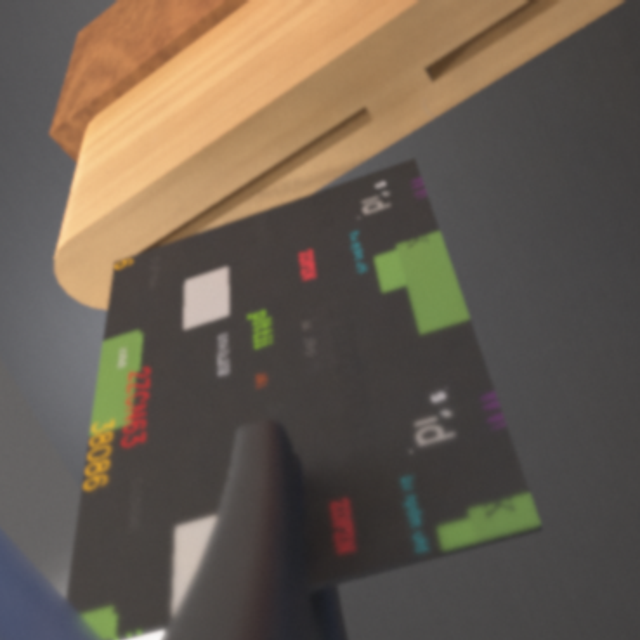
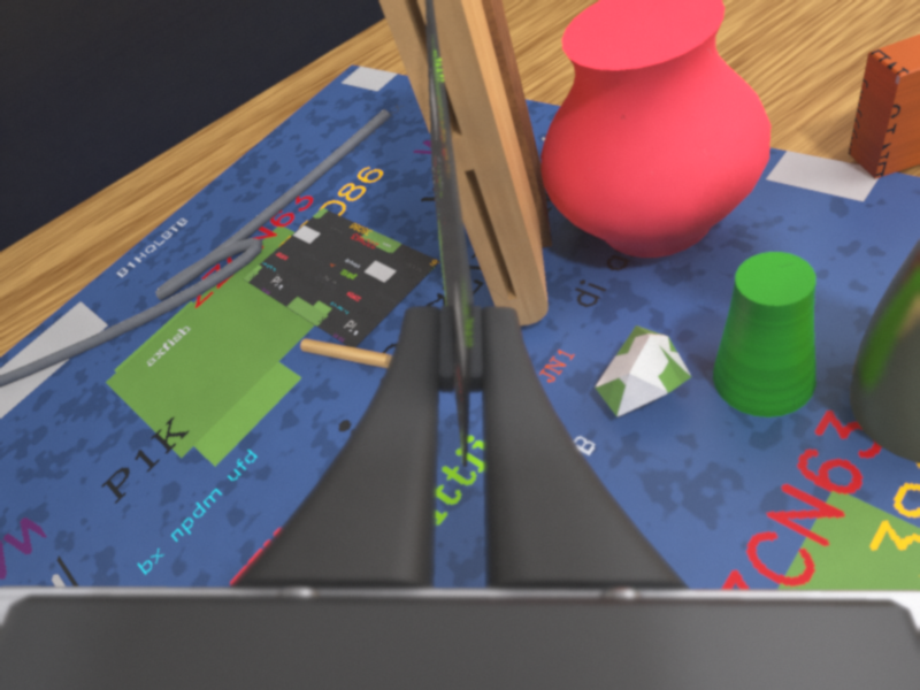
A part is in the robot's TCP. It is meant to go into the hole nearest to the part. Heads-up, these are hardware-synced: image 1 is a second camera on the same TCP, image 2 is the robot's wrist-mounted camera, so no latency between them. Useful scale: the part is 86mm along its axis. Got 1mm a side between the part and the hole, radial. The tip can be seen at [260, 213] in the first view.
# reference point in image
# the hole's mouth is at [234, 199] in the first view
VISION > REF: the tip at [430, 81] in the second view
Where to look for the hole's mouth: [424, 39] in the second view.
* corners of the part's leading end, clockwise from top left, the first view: [121, 258], [406, 160], [407, 165], [123, 263]
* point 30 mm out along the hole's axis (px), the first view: [228, 308]
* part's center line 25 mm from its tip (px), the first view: [266, 291]
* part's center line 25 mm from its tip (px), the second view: [438, 152]
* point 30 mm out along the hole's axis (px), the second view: [418, 109]
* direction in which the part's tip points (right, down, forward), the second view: [-0.10, -0.83, 0.55]
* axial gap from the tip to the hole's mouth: 9.0 mm
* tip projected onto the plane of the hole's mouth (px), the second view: [431, 61]
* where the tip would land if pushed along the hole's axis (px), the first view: [261, 183]
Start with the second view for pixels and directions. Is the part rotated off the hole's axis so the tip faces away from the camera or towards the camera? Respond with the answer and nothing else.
towards
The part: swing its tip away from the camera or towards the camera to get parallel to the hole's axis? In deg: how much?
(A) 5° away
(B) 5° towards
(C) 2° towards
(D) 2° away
A
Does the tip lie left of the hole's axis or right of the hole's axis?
right
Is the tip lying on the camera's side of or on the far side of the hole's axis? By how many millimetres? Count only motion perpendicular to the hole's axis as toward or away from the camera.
5.4 mm to the far side
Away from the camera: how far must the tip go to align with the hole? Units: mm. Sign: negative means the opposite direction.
-5.4
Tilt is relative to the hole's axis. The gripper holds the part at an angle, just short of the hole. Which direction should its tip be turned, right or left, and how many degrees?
Right, 6 degrees
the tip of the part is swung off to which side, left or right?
left
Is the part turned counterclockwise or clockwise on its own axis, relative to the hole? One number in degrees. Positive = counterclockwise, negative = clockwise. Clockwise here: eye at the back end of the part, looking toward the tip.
-17
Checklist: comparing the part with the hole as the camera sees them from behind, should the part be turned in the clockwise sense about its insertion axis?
No
